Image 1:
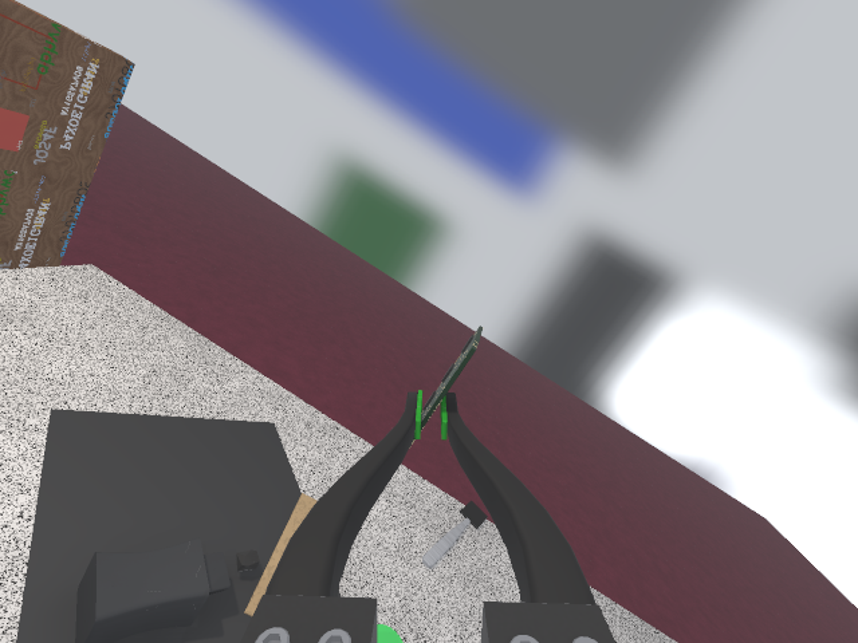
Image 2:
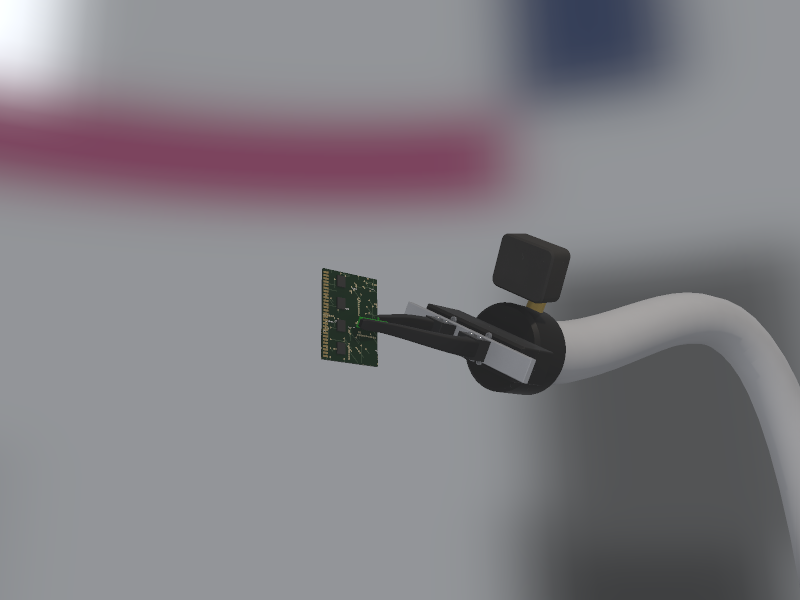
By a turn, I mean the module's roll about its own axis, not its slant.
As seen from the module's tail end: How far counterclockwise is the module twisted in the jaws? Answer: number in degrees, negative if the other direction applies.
-30
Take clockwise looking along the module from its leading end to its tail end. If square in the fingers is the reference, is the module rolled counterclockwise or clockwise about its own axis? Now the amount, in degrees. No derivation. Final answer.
30° counterclockwise
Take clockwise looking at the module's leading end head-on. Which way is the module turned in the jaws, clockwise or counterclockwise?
Counterclockwise
